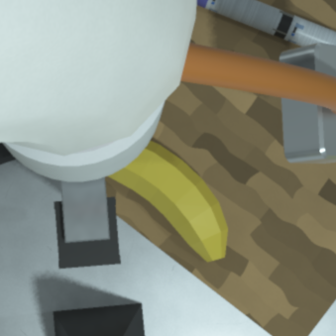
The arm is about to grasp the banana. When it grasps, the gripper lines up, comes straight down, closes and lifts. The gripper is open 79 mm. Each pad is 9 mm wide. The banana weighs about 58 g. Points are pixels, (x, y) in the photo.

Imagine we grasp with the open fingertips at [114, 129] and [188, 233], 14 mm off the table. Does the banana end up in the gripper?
No
